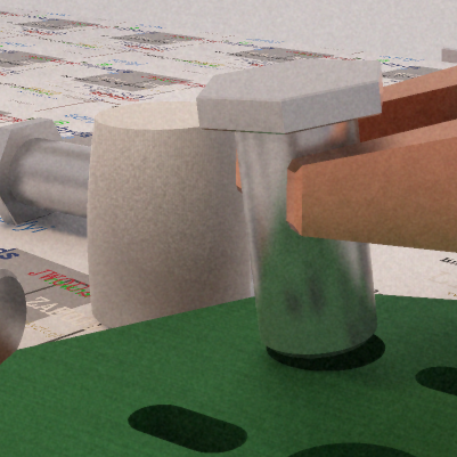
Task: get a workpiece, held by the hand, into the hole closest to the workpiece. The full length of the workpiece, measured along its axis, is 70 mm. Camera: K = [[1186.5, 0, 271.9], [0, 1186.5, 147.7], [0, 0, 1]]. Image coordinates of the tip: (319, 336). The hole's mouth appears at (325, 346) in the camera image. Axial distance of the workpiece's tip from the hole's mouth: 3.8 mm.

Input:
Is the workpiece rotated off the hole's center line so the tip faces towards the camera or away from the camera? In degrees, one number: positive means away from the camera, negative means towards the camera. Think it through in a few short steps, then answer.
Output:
Tip at (319, 336)
50 mm back along its center line: (299, 153)
If it were straight, that would be at (318, 151)
The difference has a component of 0.9 px towards the camera
At about 0.93 px/mm, that's 0.9 / 0.93 = 1.0 mm
Its top leans asin(1.0 / 50) = 1° that way, so its tip points away from the camera
So: 1

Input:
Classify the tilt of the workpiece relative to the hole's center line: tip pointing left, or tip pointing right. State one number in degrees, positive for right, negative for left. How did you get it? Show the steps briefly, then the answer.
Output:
Tip at (319, 336)
50 mm back along its center line: (299, 153)
If it were straight, that would be at (318, 151)
The difference has a component of 19.2 px left
At about 3.95 px/mm, that's 19.2 / 3.95 = 4.9 mm
Its top leans asin(4.9 / 50) = 6° that way, so its tip points right
So: 6

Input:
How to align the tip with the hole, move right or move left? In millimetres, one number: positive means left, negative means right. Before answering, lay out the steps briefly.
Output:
Tip at (319, 336), hole at (325, 346)
Gap along the axis ≈ 3.8 mm
Pushed straight in, it lands at (319, 349)
Its miss has a component of 6.3 px left
Scale that way ≈ 3.78 px/mm
Offset = 6.3 / 3.78 = 1.7 mm
So: -1.7

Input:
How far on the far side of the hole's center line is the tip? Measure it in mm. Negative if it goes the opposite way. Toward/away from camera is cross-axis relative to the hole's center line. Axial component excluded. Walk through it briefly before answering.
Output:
Tip at (319, 336), hole at (325, 346)
Gap along the axis ≈ 3.8 mm
Pushed straight in, it lands at (319, 349)
Its miss has a component of 2.9 px towards the camera
Scale that way ≈ 1.49 px/mm
Offset = 2.9 / 1.49 = 1.9 mm
So: -1.9
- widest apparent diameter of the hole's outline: 119 px
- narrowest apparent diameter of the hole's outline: 47 px
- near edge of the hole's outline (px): (325, 371)
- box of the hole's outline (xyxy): [266, 324, 385, 371]
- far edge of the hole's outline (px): (325, 324)
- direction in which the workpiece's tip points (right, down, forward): [0.11, 0.96, 0.24]
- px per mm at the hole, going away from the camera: 1.5
